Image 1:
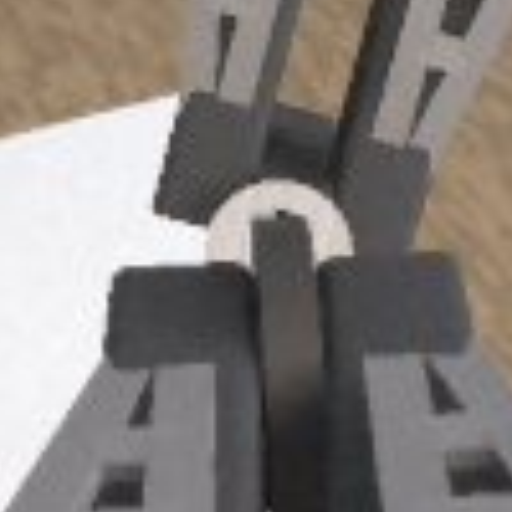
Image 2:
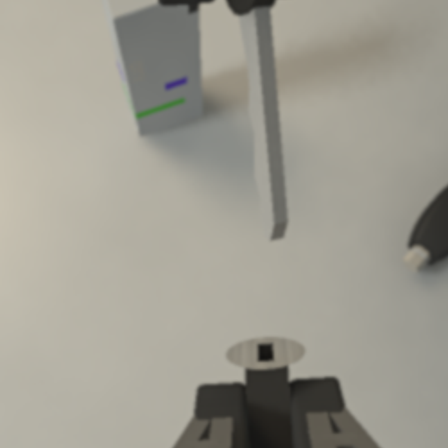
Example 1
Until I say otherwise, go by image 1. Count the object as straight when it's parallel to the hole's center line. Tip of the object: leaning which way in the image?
Left

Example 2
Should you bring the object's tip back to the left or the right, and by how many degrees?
The right, 2°

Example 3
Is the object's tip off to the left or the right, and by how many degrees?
The left, 2°

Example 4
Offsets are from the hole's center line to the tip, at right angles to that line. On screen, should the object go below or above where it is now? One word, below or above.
below

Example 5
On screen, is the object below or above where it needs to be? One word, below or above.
above

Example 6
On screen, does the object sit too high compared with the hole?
Yes

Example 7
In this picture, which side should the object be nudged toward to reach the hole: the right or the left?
It should be nudged toward the right.

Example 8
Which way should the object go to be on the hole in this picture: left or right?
right

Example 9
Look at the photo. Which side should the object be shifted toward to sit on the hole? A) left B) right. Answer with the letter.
B

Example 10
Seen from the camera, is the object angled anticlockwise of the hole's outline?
Yes

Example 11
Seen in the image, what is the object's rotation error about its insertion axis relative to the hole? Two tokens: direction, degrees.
anticlockwise 18

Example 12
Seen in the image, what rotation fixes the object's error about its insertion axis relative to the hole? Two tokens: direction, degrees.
clockwise 18
